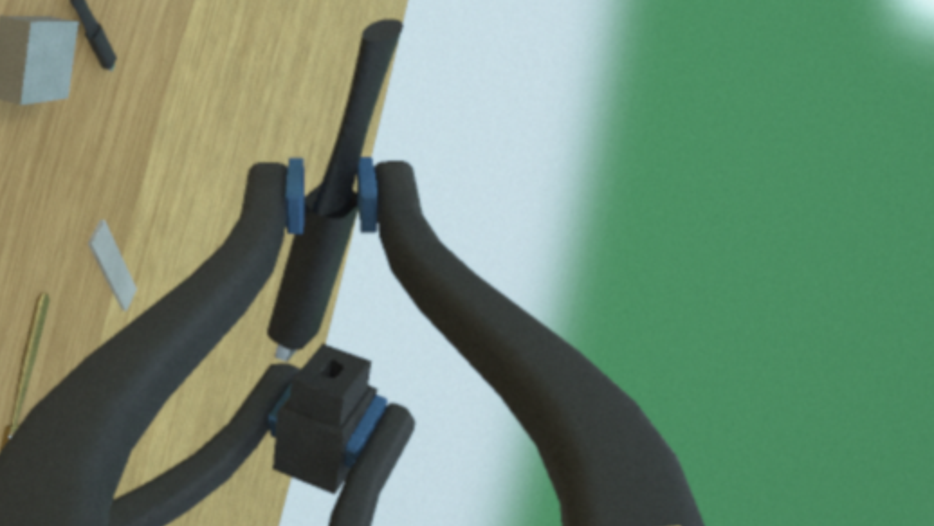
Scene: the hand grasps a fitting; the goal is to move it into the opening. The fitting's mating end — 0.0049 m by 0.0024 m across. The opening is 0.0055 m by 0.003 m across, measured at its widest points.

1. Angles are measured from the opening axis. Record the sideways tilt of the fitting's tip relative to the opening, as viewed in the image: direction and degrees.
Left, 9°
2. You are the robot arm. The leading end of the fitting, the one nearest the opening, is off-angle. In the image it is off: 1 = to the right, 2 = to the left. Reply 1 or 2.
2
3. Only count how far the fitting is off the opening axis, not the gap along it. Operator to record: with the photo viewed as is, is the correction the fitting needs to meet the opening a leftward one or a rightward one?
Rightward
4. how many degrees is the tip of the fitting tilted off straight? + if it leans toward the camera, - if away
-4°
